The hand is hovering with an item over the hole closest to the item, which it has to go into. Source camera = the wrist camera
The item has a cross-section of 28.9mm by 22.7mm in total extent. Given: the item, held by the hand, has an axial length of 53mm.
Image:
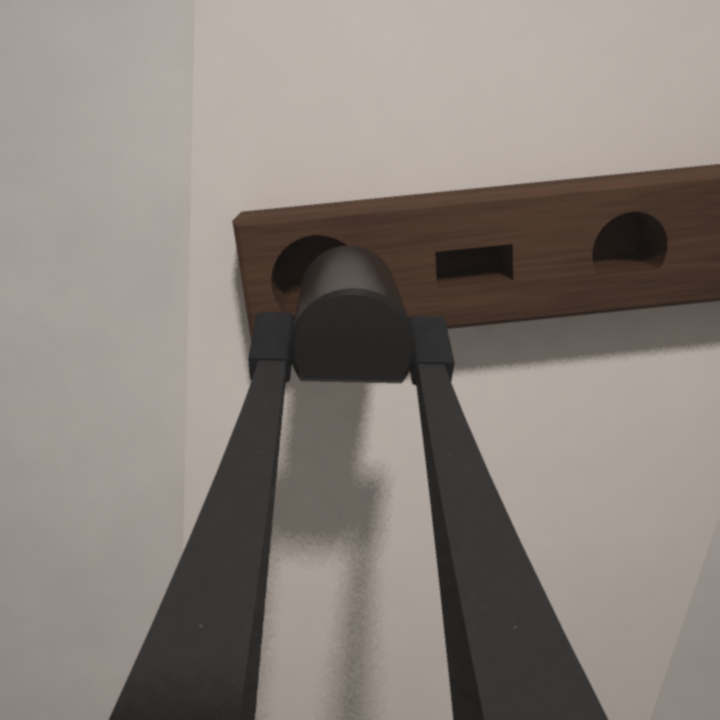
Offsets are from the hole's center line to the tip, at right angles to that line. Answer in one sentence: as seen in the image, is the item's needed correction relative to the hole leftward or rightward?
Its needed correction is leftward.

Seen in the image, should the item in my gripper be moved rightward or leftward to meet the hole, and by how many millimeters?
Leftward, 9 mm

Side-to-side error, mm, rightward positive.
9 mm

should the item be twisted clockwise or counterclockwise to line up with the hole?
counterclockwise

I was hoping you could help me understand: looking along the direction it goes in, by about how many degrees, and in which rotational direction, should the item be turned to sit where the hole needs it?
7° counterclockwise
